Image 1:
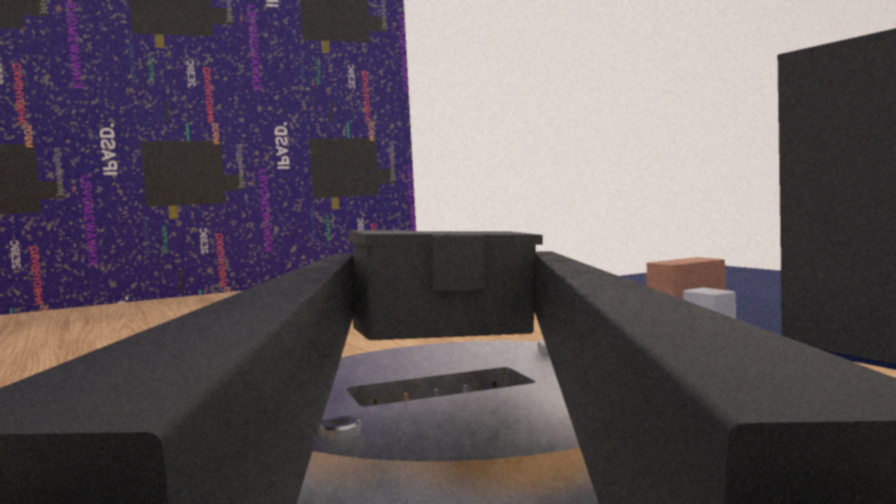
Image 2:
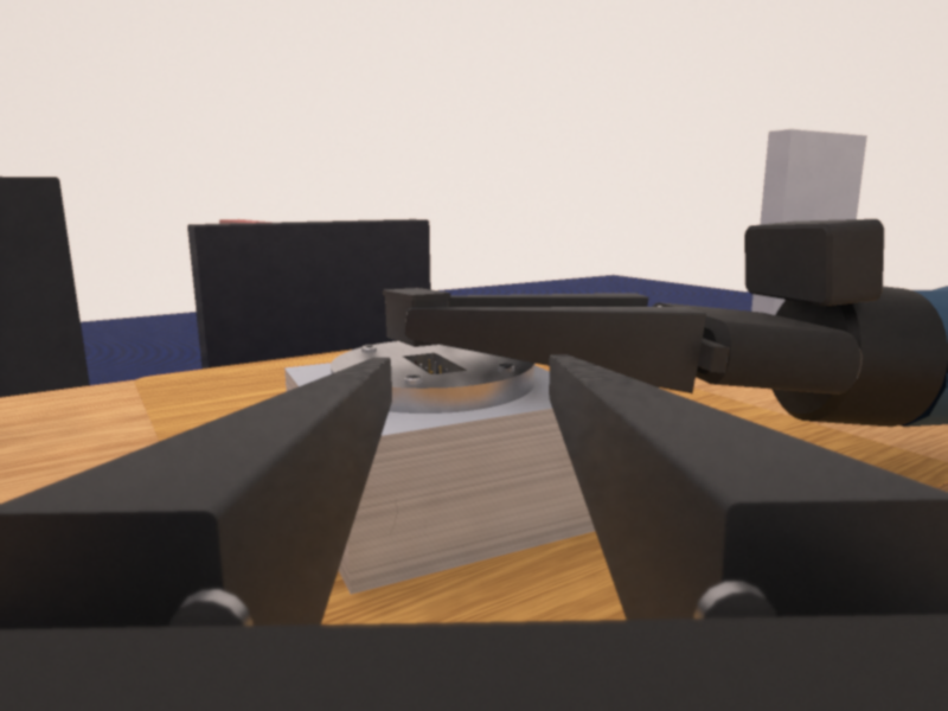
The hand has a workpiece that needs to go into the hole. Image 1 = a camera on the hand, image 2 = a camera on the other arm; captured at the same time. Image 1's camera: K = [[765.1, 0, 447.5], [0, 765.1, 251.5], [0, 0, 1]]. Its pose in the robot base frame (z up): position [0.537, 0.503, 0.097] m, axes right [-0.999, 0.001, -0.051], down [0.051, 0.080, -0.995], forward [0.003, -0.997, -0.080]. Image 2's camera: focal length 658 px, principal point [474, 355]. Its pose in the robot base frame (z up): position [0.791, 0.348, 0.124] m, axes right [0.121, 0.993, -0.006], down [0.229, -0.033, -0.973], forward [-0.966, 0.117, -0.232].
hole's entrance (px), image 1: [440, 385]
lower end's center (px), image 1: [442, 330]
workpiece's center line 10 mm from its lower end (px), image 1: [443, 279]
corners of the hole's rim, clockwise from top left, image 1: [344, 387], [507, 366], [538, 382], [360, 407]
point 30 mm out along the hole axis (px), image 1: [431, 224]
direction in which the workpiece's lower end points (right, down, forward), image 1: [-0.02, 1.00, 0.07]
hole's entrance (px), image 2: [433, 363]
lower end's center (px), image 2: [417, 340]
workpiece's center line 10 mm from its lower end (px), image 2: [416, 314]
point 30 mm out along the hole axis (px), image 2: [431, 286]
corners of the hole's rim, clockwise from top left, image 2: [401, 356], [434, 352], [468, 370], [431, 375]
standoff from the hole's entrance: 0.91 cm
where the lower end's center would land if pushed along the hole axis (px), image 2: [417, 362]
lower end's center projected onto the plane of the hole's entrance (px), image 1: [445, 376]

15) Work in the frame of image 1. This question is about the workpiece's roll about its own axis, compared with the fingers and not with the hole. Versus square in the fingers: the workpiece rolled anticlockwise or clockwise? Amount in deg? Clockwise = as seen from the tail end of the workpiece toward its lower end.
18.1 deg anticlockwise

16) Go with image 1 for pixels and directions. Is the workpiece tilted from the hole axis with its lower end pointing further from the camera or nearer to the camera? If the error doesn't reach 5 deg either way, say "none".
none

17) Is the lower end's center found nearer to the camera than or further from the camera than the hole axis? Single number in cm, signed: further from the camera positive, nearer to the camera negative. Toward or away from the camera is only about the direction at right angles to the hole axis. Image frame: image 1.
0.61

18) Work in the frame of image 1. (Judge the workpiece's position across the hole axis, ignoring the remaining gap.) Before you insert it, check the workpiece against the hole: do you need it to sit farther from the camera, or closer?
Closer

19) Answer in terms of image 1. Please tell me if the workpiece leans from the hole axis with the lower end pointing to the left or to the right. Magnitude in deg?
3.9 deg left

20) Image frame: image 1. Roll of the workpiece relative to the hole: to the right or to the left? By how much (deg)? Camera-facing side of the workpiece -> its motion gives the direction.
0.0 deg

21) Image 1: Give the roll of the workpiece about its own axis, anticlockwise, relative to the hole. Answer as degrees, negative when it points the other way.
0.0

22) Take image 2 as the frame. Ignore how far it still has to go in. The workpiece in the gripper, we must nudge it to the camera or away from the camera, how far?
To the camera, 0.6 mm.

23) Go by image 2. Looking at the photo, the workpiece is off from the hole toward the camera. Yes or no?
No

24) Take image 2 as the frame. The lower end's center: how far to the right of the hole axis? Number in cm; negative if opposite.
-0.61
